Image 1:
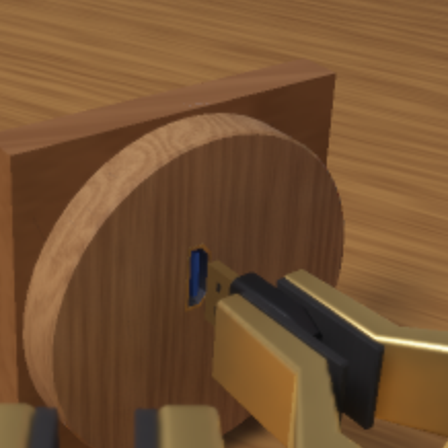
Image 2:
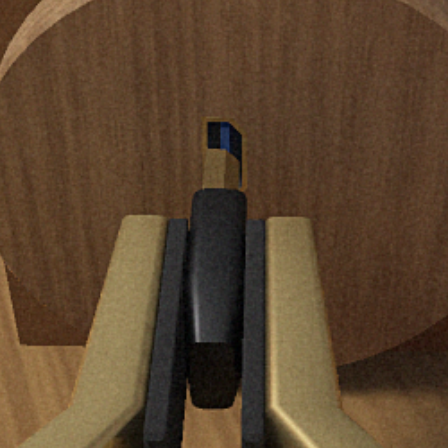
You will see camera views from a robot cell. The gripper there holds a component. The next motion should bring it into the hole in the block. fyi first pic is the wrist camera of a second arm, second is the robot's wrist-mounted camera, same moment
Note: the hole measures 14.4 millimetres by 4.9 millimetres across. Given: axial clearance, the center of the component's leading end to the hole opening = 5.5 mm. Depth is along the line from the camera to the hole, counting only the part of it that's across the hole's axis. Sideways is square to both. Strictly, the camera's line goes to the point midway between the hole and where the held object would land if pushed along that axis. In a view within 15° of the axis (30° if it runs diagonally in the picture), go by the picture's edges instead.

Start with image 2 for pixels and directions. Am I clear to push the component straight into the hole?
Yes. It's lined up and straight, so push it straight in.
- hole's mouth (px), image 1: (198, 276)
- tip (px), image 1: (213, 287)
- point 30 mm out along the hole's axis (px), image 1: (287, 343)
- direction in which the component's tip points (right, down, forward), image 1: [-0.58, -0.39, 0.72]
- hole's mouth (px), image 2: (224, 160)
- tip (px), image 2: (223, 186)
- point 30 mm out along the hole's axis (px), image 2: (213, 327)
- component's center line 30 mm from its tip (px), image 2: (212, 367)
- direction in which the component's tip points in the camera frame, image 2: [0.00, -0.55, 0.84]
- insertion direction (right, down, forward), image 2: [0.00, -0.54, 0.84]
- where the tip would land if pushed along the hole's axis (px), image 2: (224, 160)
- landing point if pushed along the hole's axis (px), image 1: (198, 276)
